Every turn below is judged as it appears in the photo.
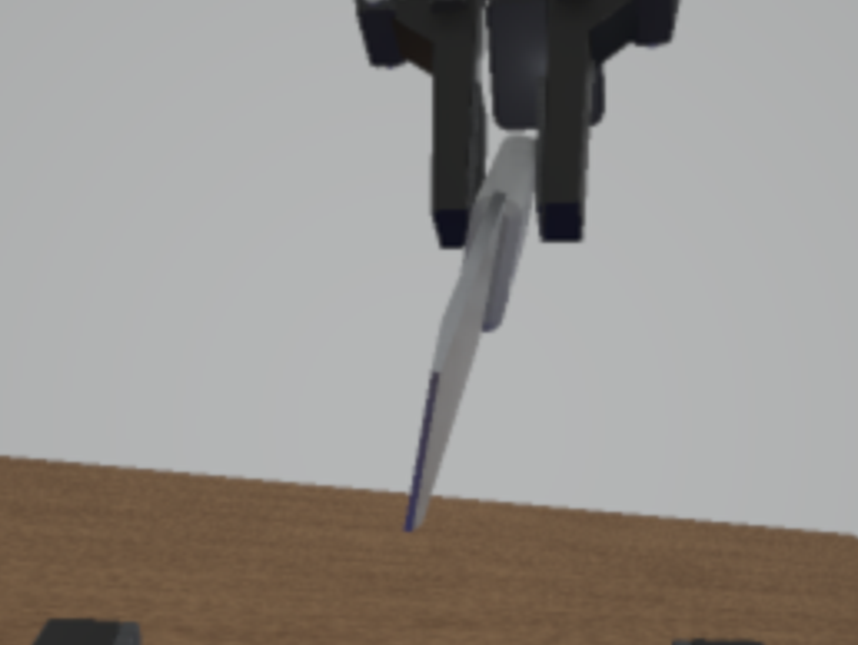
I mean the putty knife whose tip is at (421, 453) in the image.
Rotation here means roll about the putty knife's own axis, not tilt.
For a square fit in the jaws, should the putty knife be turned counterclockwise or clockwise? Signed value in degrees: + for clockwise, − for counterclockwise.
-15

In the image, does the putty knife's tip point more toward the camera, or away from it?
toward
